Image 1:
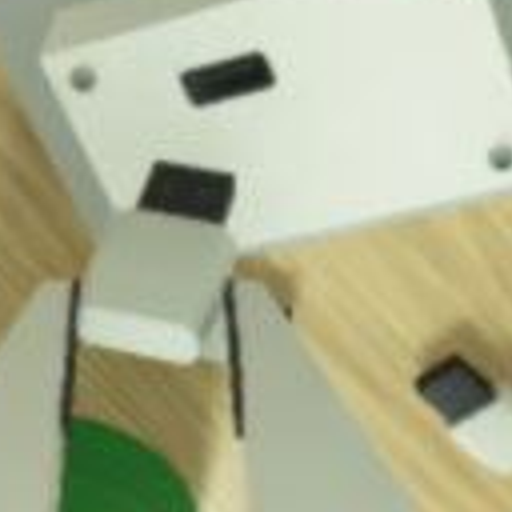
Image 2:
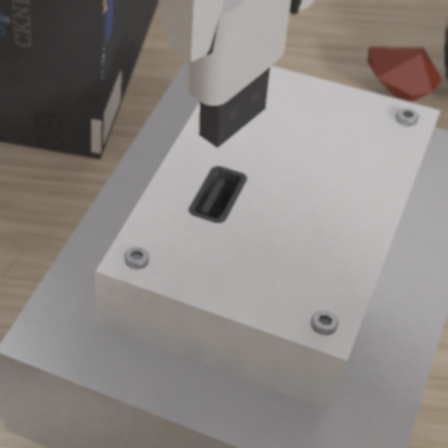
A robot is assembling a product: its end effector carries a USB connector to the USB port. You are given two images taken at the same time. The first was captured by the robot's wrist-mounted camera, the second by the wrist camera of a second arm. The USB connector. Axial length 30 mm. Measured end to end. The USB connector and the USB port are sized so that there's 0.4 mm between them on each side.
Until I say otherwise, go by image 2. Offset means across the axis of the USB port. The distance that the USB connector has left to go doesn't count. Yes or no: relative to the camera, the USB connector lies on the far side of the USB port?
No

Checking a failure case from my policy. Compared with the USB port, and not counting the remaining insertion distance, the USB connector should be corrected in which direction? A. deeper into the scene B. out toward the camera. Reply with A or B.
A

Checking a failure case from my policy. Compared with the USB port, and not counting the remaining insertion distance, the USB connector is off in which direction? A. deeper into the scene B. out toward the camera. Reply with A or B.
B

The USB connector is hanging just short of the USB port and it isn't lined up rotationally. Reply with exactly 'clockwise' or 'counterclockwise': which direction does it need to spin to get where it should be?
counterclockwise

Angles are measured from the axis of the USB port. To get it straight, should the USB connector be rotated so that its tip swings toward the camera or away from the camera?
Toward the camera

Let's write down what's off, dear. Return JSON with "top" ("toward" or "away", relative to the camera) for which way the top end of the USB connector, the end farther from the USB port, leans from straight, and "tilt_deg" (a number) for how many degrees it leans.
{"top": "toward", "tilt_deg": 9}

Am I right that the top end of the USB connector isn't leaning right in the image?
Yes

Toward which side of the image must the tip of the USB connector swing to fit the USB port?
Left
